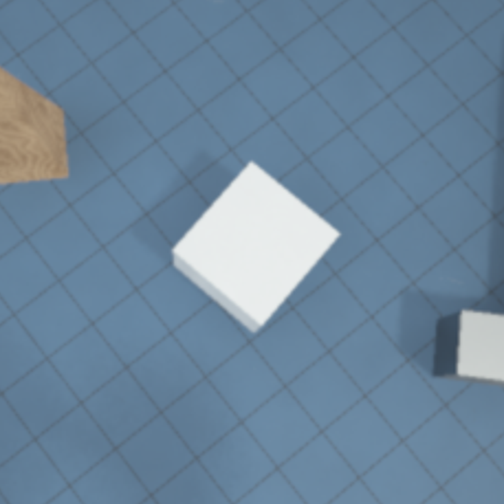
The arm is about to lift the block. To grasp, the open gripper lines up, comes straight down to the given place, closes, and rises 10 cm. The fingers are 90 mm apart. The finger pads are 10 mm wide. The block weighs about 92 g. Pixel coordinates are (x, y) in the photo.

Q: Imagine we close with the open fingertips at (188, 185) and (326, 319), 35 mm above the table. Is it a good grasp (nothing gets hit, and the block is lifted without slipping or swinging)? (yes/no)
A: no
